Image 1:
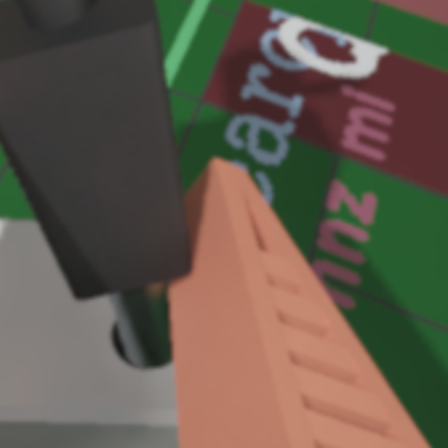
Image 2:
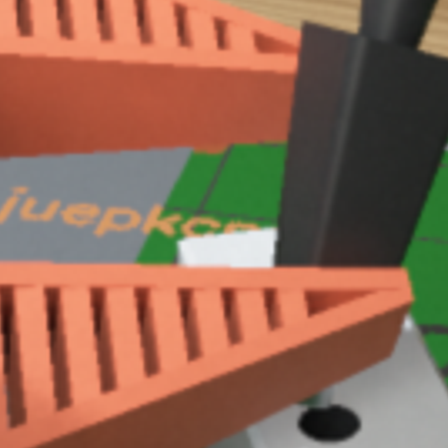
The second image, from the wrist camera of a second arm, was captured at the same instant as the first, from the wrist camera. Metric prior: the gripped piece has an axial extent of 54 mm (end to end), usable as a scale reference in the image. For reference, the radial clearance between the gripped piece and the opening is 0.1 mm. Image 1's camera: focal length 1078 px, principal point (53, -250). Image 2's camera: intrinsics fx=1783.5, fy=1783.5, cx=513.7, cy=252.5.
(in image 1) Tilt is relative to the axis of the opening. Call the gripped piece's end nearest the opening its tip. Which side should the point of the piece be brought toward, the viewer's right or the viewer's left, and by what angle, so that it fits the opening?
The viewer's left, 25°
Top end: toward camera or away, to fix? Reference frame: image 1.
toward
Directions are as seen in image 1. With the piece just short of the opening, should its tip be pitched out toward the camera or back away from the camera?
Back away from the camera
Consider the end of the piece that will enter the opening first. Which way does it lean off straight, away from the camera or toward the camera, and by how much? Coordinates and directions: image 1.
Toward the camera, 12°
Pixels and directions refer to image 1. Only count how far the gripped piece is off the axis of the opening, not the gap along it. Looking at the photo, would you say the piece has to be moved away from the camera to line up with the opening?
Yes
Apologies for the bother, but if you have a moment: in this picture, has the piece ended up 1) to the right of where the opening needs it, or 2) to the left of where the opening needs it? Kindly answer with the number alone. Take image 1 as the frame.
1
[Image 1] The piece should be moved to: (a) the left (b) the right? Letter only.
a
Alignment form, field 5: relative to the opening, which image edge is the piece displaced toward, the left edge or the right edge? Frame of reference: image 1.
Right edge
